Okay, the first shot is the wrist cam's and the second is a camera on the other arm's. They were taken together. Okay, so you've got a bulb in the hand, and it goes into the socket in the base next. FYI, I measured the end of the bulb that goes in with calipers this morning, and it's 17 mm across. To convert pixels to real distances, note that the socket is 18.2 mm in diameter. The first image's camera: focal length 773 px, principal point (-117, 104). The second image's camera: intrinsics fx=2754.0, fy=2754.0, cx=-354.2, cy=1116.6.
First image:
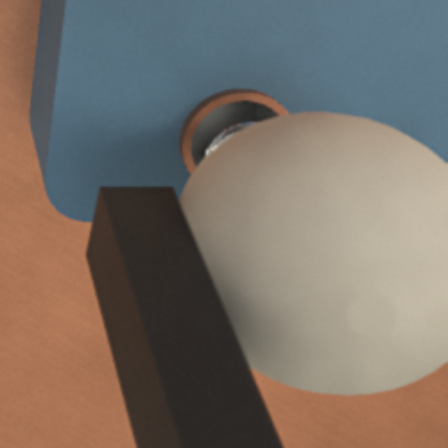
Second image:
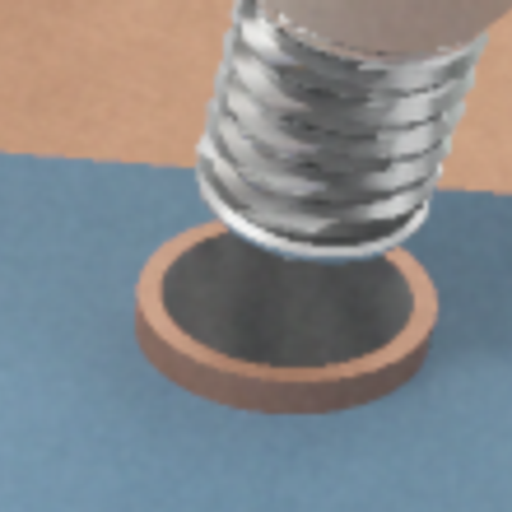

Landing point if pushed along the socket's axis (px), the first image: (236, 148)
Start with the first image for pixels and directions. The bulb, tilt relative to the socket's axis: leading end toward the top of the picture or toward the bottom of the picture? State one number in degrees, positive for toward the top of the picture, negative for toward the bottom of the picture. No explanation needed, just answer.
-4.6
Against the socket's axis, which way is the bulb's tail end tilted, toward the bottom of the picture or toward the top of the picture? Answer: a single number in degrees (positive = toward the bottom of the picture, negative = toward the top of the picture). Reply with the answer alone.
-4.6
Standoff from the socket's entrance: 7.8 mm
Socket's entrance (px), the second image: (286, 294)
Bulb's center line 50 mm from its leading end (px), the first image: (346, 284)
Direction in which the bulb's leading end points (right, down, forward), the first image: [0.21, -0.23, 0.95]
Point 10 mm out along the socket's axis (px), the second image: (305, 169)
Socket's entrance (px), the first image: (239, 144)
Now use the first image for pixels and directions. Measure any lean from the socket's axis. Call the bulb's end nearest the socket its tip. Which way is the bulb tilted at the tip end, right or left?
Right
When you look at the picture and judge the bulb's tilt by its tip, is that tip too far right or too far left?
The tip is too far right.
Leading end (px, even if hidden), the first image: (250, 163)
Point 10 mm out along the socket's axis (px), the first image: (257, 164)
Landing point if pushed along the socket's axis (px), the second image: (293, 289)
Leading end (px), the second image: (308, 193)
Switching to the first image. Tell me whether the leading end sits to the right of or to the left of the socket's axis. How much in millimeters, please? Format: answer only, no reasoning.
Left, 0.5 mm
